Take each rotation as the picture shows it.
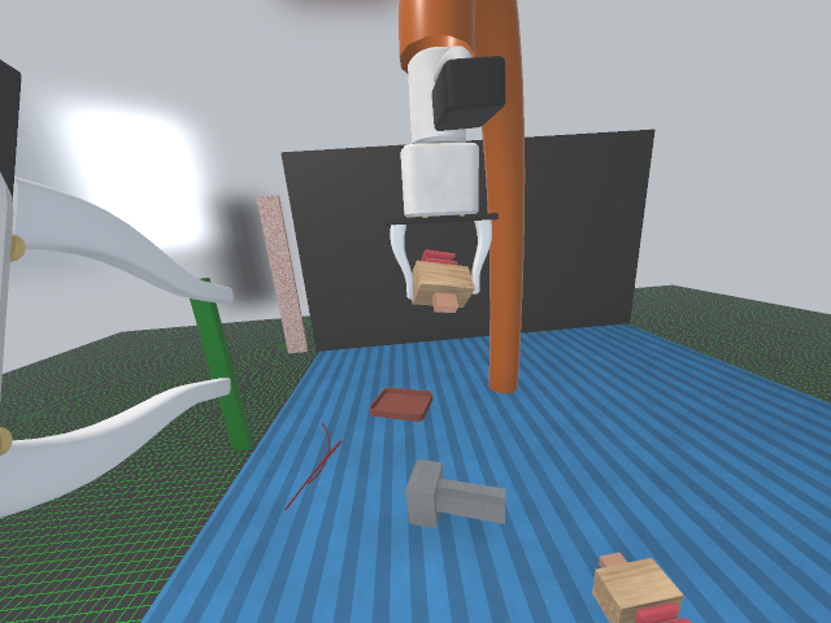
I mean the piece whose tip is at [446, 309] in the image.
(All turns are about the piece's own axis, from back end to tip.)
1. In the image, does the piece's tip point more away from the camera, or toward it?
Toward

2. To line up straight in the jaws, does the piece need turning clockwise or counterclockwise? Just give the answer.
Counterclockwise
